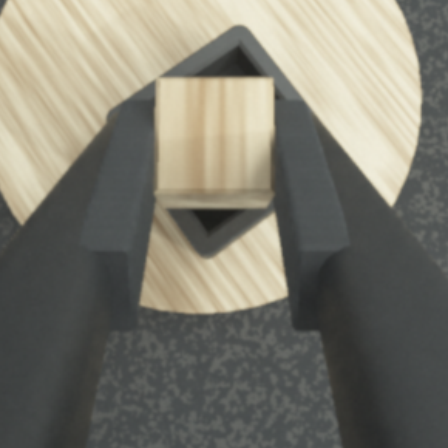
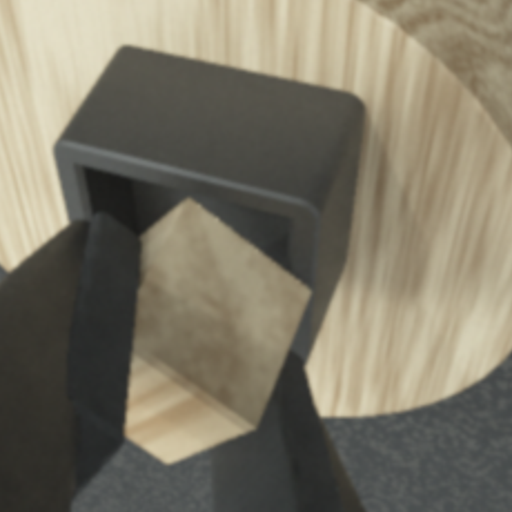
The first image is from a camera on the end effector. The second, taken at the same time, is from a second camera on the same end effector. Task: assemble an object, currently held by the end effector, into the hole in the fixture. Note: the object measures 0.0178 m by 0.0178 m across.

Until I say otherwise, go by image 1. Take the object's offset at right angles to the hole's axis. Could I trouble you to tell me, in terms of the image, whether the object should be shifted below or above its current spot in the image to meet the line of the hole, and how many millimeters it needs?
Above, 4.7 mm
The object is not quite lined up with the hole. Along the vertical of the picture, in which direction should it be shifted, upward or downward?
Upward
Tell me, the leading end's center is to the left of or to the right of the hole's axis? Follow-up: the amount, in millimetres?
1.7 mm left
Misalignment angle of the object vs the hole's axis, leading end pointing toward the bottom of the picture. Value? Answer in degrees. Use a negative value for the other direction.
0
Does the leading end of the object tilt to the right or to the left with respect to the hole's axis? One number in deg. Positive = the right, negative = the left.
0
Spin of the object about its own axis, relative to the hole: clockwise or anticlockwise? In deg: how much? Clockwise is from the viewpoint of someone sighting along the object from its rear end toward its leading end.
36 degrees clockwise
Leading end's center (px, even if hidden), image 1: (214, 158)
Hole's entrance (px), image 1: (223, 134)
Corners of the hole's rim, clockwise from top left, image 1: (127, 119), (238, 43), (321, 150), (207, 232)
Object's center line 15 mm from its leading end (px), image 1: (214, 141)
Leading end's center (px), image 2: (211, 269)
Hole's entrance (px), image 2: (186, 265)
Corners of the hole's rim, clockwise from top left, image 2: (79, 168), (287, 221), (281, 351), (105, 300)
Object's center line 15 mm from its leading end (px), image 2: (162, 369)
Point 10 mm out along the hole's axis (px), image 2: (154, 327)
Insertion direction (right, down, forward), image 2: [0.37, -0.76, 0.54]
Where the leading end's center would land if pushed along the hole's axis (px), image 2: (216, 259)
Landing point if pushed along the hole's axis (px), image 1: (214, 160)
